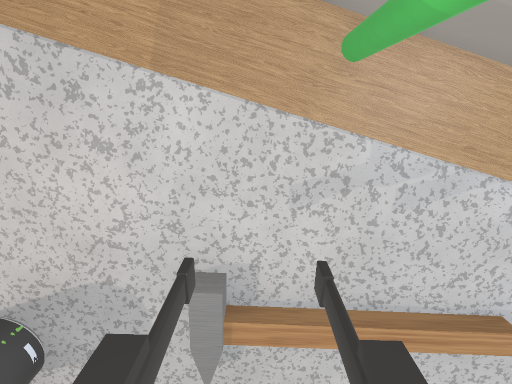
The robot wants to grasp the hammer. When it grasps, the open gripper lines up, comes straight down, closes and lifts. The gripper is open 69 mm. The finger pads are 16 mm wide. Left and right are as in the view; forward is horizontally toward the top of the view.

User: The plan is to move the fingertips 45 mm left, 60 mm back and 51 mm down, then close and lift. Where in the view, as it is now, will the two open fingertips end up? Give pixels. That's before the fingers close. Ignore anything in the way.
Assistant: (160, 297) and (243, 299)

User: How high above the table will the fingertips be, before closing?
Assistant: 10 mm

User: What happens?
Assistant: It's held firmly, and lifts cleanly.

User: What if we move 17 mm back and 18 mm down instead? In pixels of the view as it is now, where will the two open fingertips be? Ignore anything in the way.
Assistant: (202, 278) and (308, 280)
